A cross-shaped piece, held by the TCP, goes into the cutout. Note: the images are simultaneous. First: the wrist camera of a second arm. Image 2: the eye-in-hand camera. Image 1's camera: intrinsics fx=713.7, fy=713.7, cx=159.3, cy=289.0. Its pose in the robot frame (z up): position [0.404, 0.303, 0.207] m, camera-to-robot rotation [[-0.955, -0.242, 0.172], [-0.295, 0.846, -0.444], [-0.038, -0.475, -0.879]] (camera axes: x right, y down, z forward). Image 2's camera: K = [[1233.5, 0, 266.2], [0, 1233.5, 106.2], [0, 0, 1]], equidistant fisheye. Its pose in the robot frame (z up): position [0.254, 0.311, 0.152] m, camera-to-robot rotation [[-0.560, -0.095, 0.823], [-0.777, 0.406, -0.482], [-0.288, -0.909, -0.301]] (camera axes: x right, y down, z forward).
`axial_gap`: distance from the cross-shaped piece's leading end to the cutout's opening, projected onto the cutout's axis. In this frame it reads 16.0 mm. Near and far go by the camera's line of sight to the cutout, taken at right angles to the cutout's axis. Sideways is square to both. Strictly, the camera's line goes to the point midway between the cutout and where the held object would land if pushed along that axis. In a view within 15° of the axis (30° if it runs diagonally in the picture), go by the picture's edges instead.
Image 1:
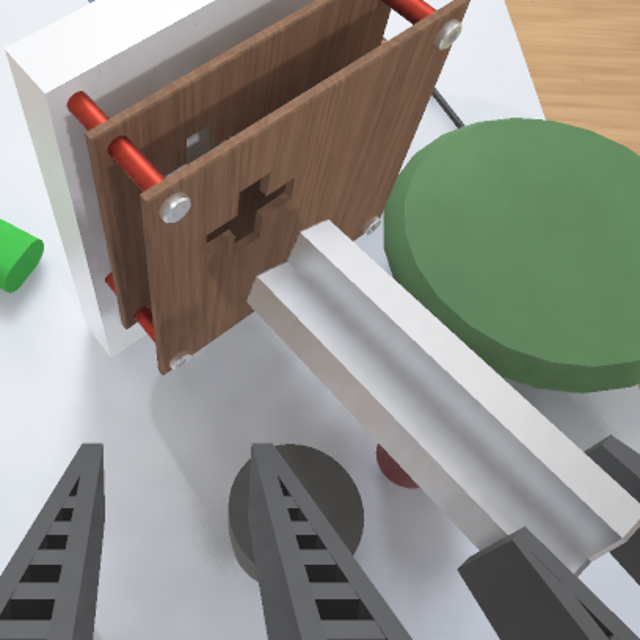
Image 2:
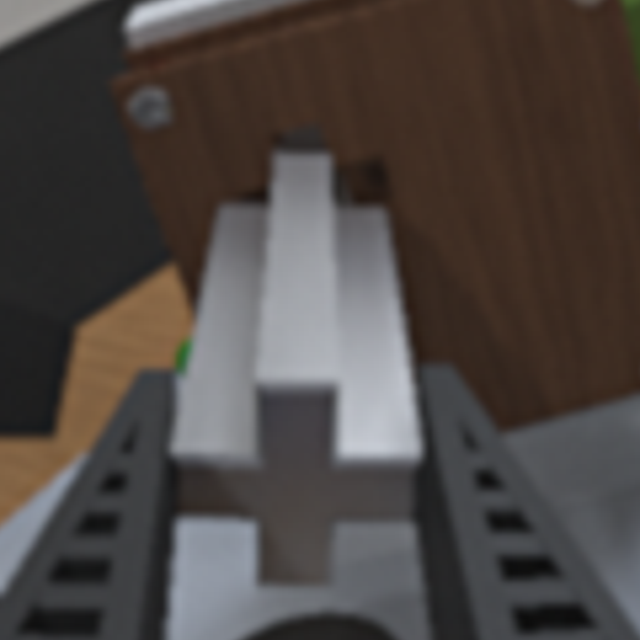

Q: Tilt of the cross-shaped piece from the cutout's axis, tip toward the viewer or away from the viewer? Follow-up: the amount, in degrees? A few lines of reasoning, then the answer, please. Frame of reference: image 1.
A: If it were straight, the cross-shaped piece would be seen about 72° from end-on
It's seen about 69° from end-on
Its back end leans 72 - 69 = 3° toward the viewer, so its tip points away from the viewer
Answer: away, 3 deg
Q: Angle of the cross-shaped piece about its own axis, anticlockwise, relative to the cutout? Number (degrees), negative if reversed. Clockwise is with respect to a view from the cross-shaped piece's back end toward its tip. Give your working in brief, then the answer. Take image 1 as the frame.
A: Across its tip, its midline runs from (252, 285) to (330, 247)
Matched to the cutout, that would run from (249, 295) to (334, 237)
So it's rolled about 17° clockwise
Answer: -17
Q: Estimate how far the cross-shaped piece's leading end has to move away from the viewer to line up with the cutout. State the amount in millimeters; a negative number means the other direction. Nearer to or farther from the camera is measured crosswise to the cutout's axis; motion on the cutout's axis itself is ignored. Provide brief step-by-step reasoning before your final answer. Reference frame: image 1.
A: Image 1: tip at (292, 265), cutout at (250, 216)
Image 2: tip at (302, 229), cutout at (315, 197)
Let g be the gap along the axis, d the offset away from image 1's camera, and s the offset to the right in image 1
s ≈ -0.9 mm
In image 1 it looks 13.6 mm out along the axis: 0.92 g + 0.39 d = 13.6
In image 2 it looks -2.4 mm across the axis (right is positive): 0.62 d + 0.78 s = -2.4
Solving: g = 15.9 mm, d = -2.7 mm
Answer: 2.7
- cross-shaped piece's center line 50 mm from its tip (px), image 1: (479, 449)
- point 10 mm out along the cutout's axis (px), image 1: (280, 246)
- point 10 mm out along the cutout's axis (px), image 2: (317, 222)
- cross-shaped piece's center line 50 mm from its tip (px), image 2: (298, 385)
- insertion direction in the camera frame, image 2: [0.01, -0.32, 0.95]
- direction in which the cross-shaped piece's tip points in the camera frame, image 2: [0.03, -0.27, 0.96]
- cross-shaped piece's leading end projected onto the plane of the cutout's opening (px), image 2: (300, 189)
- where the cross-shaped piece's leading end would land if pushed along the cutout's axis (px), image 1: (244, 215)
